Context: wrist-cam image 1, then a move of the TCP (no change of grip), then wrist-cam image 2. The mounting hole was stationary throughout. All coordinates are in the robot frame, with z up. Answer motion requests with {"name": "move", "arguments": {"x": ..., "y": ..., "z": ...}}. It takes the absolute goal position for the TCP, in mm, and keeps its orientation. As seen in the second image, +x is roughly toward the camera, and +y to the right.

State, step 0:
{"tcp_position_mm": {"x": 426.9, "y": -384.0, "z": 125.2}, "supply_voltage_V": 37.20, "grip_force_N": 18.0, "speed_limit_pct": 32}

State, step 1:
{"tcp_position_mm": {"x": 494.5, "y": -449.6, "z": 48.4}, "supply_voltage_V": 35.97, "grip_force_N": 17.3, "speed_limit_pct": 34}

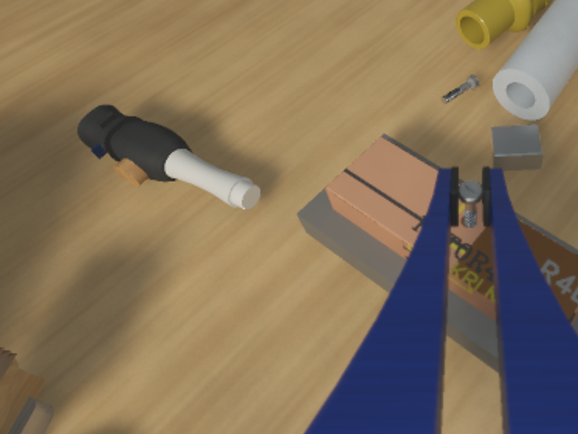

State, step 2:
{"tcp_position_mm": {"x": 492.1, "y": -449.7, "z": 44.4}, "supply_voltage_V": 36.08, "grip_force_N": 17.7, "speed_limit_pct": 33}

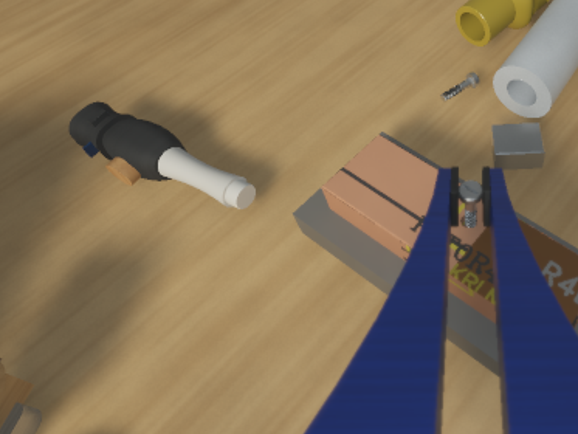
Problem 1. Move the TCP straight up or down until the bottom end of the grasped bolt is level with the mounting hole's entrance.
{"name": "move", "arguments": {"x": 492.1, "y": -449.7, "z": 44.2}}
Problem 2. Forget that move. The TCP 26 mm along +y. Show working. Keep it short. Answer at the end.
Now at {"x": 492.1, "y": -449.7, "z": 44.4}
Move by {"x": 0.0, "y": 26.0, "z": 0.0}
x: 492.1 + 0.0 = 492.1
y: -449.7 + 26.0 = -423.7
z: 44.4 + 0.0 = 44.4
So: {"name": "move", "arguments": {"x": 492.1, "y": -423.7, "z": 44.4}}
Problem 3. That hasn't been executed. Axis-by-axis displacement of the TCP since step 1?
{"x": -2.4, "y": -0.1, "z": -4.0}
